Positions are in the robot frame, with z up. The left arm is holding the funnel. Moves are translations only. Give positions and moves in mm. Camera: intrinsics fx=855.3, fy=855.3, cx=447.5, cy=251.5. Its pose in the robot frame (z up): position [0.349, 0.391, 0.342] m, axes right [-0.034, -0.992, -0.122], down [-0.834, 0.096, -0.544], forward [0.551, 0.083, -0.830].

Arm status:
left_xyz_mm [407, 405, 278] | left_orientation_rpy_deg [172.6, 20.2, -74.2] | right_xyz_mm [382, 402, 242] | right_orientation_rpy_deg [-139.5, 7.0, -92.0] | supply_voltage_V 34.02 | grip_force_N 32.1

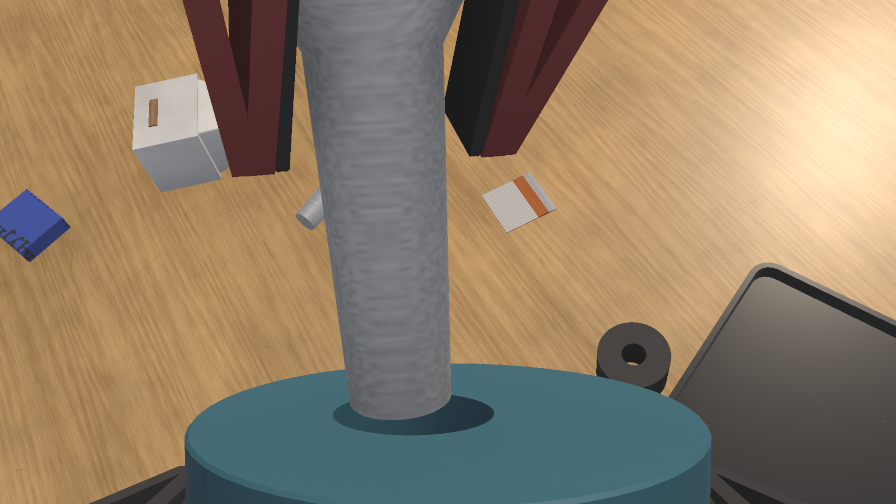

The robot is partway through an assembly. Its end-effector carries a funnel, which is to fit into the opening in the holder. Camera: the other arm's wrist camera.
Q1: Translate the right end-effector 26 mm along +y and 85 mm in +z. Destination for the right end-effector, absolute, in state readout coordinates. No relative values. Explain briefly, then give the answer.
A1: Now at [382, 402, 242]
Move by [0, 26, 85]
x: 382 + 0 = 382
y: 402 + 26 = 428
z: 242 + 85 = 327
So: [382, 428, 327]
